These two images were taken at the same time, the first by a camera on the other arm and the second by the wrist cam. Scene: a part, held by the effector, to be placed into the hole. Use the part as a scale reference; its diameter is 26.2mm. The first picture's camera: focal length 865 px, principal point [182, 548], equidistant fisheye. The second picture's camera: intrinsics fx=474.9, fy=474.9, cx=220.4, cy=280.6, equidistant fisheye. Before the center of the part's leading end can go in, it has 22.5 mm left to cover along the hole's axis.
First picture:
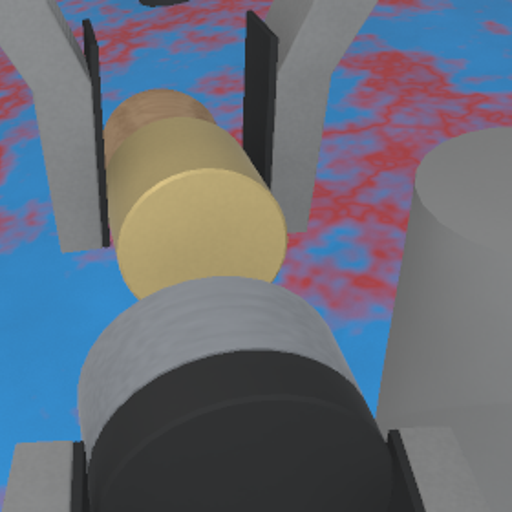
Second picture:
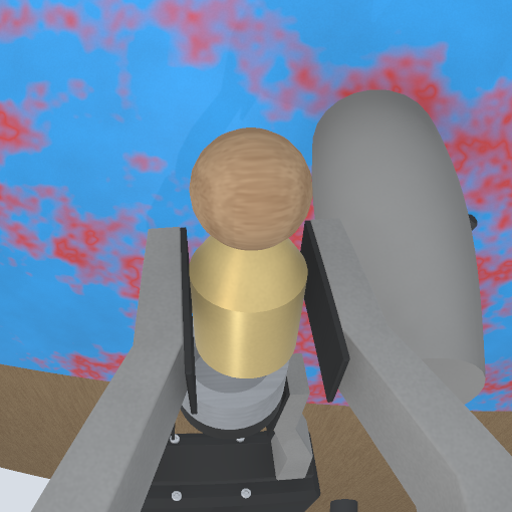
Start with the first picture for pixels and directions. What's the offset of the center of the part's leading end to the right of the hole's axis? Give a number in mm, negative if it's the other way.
5.6
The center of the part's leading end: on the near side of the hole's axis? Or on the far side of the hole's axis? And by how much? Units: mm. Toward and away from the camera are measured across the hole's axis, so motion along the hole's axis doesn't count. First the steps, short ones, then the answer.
The first picture: leading end at [204, 249], hole at [210, 389]
The second picture: leading end at [245, 337], hole at [229, 355]
Let g be the gap along the axis, d the offset away from the first picture's camera, and s the offset to the right in the first picture
s ≈ 5.6 mm
In the first picture it looks 20.8 mm out along the axis: 0.65 g - 0.76 d + 0.03 s = 20.8
In the second picture it looks 4.7 mm out along the axis: 0.54 g + 0.83 d - 0.15 s = 4.7
Solving: g = 22.5 mm, d = -7.9 mm
Answer: 7.9 mm to the near side
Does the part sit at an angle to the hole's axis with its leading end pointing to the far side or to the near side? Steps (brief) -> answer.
Leading end at [204, 249]
50 mm back along its center line: [158, 140]
If it were straight, that would be at [157, 129]
The difference has a component of 10.6 px to the far side
At about 4.48 px/mm, that's 10.6 / 4.48 = 2.4 mm
Its rear end leans asin(2.4 / 50) = 3° that way, so its leading end points to the near side
Answer: near side
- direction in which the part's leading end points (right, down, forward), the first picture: [0.16, 0.72, -0.68]
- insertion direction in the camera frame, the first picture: [0.16, 0.75, -0.64]
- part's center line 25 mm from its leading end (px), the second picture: [248, 267]
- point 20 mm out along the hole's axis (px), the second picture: [230, 315]
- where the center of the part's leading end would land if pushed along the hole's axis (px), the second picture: [243, 380]
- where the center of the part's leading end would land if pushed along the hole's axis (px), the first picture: [236, 333]
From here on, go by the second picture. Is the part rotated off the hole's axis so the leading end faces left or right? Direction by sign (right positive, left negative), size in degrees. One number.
0
